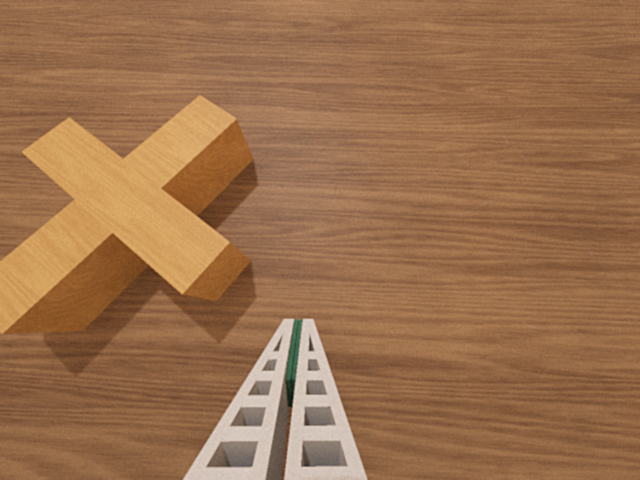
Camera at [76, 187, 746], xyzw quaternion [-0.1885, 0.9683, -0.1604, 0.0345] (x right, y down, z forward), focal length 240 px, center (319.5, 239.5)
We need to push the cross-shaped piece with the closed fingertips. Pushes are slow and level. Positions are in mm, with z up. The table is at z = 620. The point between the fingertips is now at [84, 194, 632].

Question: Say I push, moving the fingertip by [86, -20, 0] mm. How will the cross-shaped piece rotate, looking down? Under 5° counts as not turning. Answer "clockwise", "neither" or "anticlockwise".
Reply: neither

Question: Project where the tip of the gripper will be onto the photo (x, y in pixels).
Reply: [161, 224]

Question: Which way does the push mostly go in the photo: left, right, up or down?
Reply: left

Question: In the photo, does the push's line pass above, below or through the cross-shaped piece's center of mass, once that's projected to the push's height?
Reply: Through it
